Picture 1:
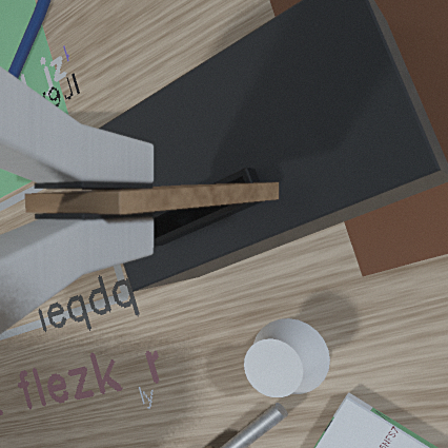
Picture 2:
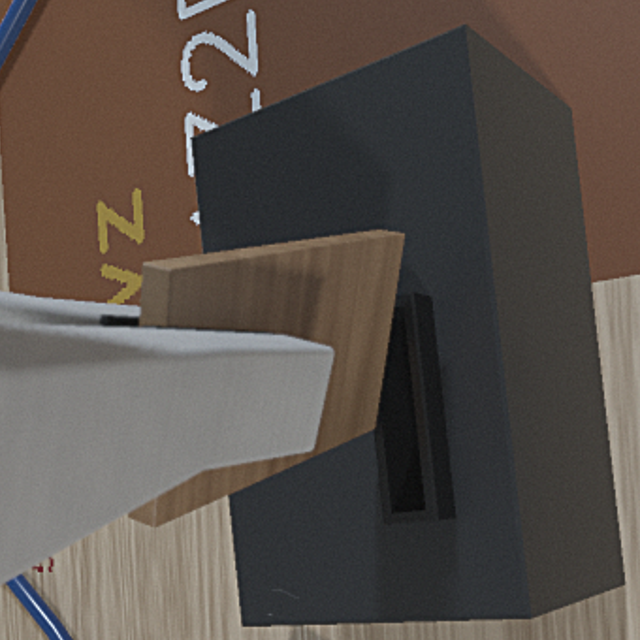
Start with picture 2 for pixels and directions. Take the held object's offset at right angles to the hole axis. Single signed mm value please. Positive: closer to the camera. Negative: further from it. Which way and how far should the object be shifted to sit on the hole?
3.5

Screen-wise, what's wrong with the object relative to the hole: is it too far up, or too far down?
It's too far up on the screen.

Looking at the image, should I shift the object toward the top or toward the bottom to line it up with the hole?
Shift it toward the bottom of the image.

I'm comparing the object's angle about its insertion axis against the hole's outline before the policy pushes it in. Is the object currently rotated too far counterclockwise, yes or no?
No.

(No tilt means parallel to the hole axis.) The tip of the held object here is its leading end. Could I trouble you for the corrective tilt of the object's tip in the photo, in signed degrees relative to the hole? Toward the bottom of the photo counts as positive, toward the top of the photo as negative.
+13°

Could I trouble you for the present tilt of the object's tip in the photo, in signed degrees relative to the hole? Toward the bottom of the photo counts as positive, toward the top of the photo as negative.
-13°

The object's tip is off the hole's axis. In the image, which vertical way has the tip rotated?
Up
